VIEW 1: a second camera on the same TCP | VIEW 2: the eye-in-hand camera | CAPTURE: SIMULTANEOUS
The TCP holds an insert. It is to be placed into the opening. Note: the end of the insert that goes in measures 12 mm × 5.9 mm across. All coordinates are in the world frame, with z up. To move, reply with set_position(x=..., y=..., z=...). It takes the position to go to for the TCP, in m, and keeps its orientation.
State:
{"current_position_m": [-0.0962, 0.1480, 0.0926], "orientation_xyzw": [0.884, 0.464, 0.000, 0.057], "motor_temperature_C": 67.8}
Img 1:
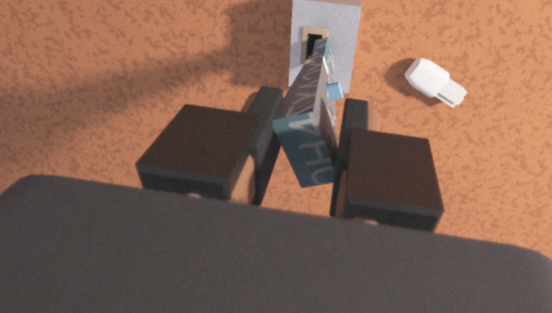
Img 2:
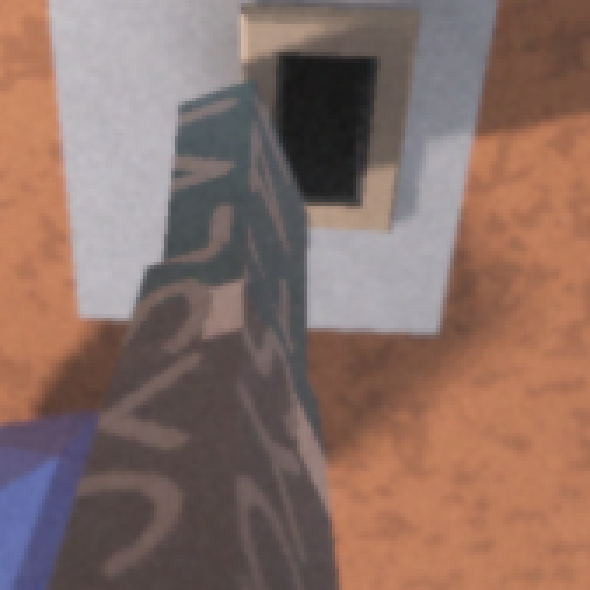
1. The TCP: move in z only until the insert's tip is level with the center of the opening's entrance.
set_position(x=-0.0962, y=0.1480, z=0.0901)
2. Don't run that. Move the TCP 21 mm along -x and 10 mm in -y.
set_position(x=-0.1172, y=0.1380, z=0.0926)
